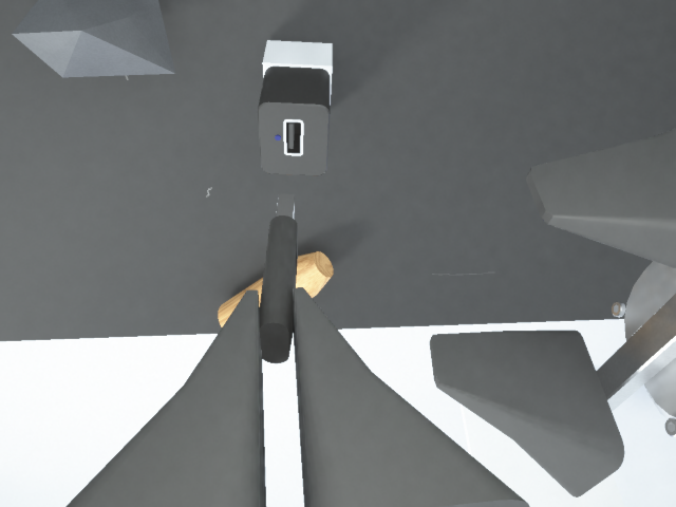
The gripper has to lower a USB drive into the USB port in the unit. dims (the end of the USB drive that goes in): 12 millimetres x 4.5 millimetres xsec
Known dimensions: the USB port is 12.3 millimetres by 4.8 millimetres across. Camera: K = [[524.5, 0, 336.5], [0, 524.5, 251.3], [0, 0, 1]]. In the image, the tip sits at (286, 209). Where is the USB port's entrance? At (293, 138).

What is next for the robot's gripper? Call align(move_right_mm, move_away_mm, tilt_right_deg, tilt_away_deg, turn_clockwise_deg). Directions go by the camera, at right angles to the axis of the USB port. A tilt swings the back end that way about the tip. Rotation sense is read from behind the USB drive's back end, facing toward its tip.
align(0.0, 0.0, 0, 0, 0)
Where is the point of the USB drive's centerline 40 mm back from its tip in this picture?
(276, 324)
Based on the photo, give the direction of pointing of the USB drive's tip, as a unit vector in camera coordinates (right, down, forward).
[-0.01, -0.71, 0.70]
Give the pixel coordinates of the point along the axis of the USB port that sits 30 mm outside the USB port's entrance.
(288, 196)
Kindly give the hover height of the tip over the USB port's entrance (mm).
36 mm
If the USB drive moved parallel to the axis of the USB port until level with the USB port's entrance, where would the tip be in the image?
(293, 138)
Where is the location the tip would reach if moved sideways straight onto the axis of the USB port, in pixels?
(286, 209)
